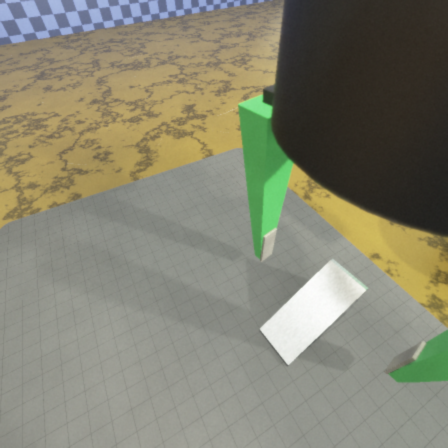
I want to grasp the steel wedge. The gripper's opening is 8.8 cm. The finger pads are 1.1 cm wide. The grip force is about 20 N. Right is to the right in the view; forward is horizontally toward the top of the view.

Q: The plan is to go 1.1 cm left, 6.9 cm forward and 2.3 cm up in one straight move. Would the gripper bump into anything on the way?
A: Yes.
